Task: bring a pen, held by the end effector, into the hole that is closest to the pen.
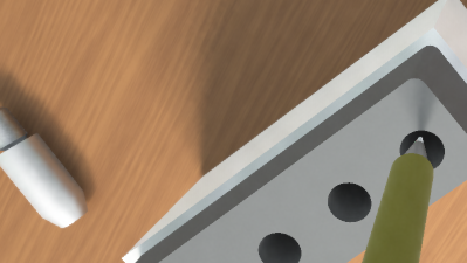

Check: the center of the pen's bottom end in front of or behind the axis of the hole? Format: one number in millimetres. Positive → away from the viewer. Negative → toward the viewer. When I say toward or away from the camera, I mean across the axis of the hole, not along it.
-3.0

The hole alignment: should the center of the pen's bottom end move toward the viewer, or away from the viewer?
Away
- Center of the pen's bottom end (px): (420, 138)
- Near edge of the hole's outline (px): (428, 131)
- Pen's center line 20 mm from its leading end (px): (410, 179)
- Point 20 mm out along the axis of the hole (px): (408, 193)
